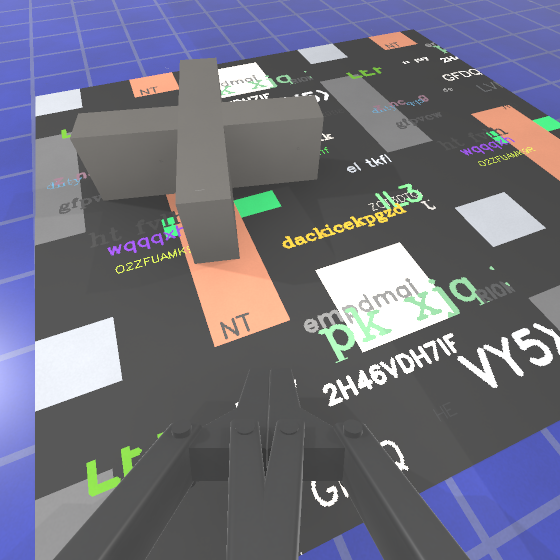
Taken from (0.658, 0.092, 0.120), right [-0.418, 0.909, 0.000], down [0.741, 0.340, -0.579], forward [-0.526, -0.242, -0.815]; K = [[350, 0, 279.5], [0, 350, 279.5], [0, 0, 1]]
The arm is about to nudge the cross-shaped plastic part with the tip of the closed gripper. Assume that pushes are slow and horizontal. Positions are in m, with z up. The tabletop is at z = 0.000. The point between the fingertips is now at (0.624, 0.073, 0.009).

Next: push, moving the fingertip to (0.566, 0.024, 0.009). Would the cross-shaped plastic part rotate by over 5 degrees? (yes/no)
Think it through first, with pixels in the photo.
The push goes from (270, 381) to (228, 218).
In the photo, it goes mostly up.
The center of mass is at (206, 149). Projected to the push's height, it's at (209, 163).
The push's line passes through the center of mass.
Pushing up, through the center of mass, slides it with almost no turn.
Answer: no

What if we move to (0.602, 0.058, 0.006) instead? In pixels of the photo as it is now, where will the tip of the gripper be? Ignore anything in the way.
(261, 314)
